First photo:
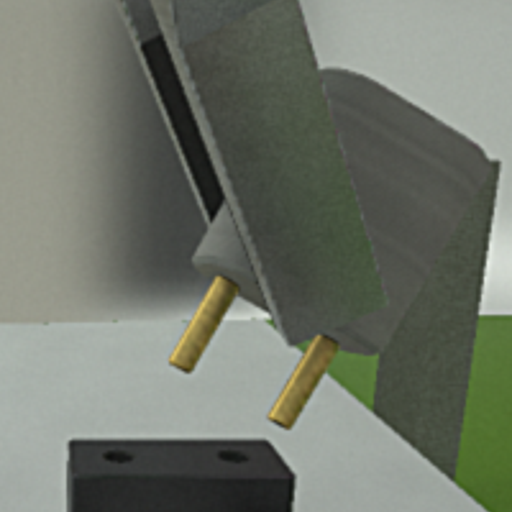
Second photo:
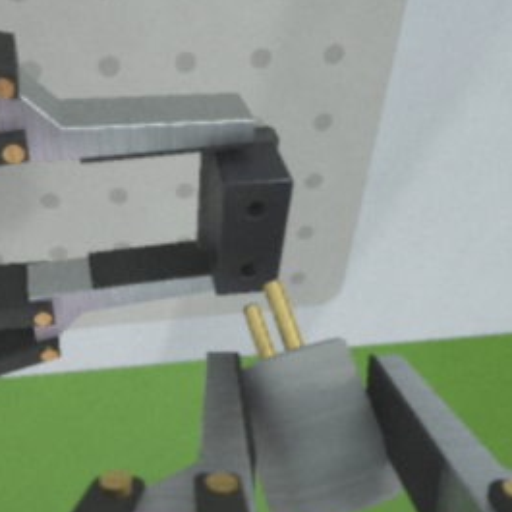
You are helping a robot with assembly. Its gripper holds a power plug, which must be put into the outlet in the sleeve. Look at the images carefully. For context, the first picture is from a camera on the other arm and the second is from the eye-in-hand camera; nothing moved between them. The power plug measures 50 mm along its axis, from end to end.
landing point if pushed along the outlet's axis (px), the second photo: (250, 266)
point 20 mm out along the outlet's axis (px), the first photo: (183, 339)
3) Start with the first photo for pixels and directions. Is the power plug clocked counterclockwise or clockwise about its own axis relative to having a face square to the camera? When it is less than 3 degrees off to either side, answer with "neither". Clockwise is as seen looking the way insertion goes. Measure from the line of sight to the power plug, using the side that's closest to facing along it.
counterclockwise
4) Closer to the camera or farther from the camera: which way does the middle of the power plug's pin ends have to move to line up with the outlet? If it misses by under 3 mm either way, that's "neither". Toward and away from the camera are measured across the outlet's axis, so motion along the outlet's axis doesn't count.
neither
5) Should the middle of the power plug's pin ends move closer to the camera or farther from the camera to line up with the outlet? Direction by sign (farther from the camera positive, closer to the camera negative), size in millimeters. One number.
-2
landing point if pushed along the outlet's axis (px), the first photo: (223, 455)
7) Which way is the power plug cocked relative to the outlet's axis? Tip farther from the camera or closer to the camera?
closer
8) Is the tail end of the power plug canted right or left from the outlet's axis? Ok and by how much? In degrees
right, 26 degrees
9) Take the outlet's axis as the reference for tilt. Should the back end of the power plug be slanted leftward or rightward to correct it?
It should be slanted leftward.
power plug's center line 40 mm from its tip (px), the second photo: (319, 462)
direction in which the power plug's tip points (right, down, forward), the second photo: [-0.28, -0.91, 0.31]
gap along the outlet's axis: 10 mm
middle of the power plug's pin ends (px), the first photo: (228, 397)
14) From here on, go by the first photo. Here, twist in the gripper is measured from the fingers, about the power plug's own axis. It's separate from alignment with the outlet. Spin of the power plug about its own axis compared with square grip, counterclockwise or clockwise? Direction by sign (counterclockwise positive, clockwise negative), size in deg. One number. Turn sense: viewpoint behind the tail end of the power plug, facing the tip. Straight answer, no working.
-10
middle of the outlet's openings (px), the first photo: (176, 456)
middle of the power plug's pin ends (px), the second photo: (260, 294)
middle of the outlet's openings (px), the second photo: (252, 242)
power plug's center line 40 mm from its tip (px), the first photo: (356, 178)
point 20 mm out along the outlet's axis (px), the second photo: (273, 299)
